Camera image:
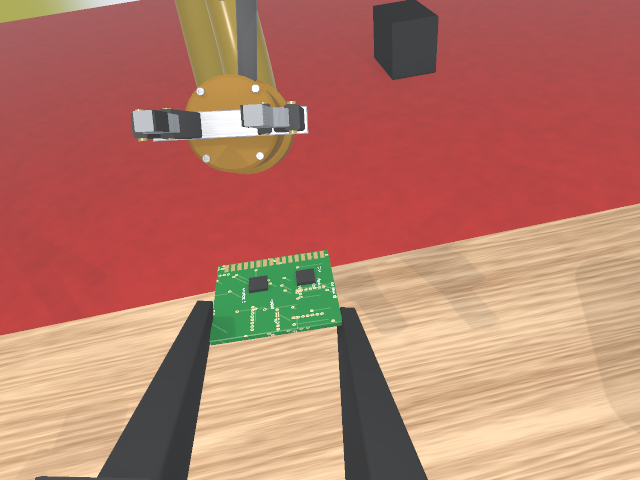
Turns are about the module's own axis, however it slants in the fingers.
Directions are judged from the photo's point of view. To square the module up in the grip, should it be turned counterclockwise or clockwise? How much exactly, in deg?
11° clockwise

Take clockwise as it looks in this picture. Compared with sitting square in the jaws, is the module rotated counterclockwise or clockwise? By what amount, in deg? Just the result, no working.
11° counterclockwise

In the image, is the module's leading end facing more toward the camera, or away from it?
Away

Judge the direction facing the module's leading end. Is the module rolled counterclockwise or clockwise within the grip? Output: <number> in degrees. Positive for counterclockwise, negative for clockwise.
-11

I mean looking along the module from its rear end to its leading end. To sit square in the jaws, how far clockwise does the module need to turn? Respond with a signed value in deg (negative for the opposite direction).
11
